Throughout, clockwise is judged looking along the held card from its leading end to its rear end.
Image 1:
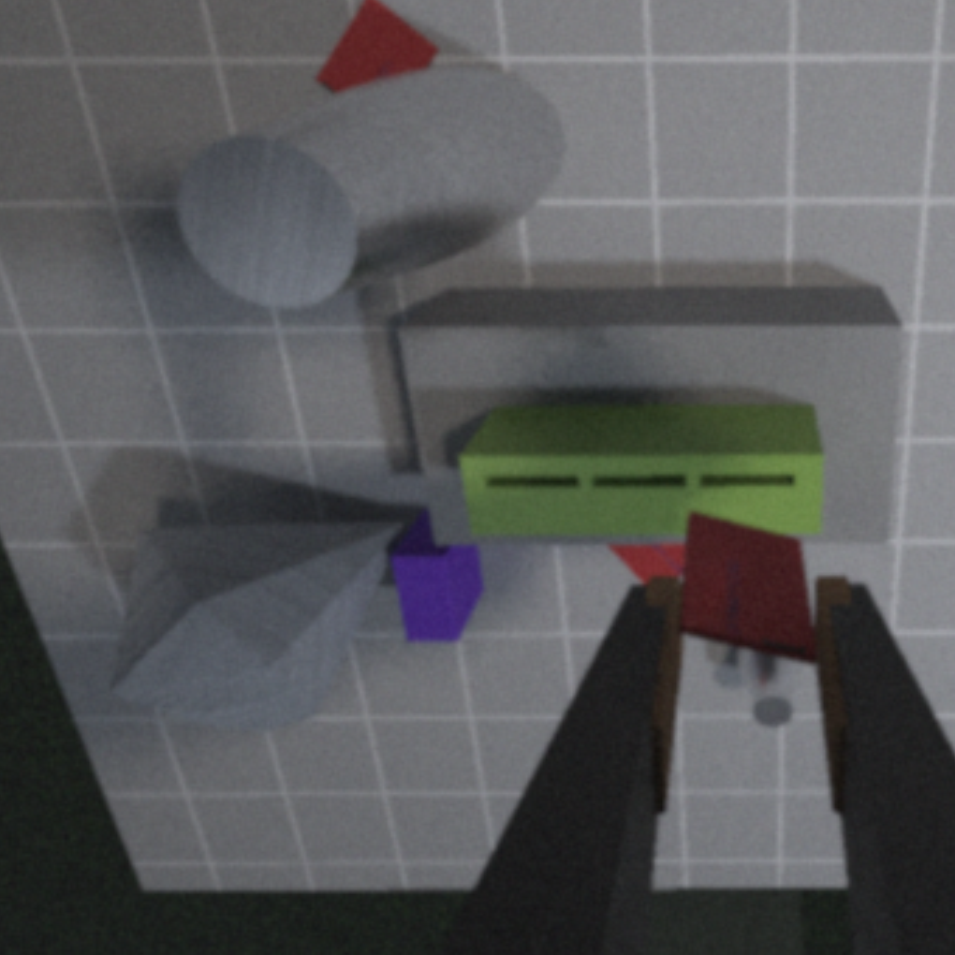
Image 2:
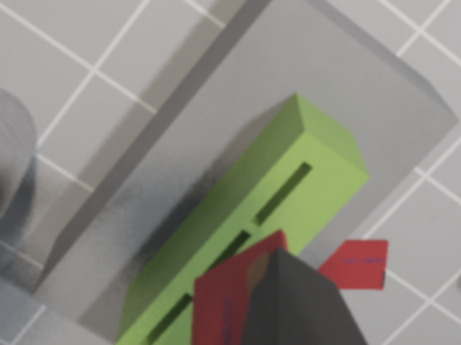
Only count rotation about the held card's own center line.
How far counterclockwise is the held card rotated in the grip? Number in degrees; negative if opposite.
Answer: 18
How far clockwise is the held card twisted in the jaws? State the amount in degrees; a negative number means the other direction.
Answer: -18
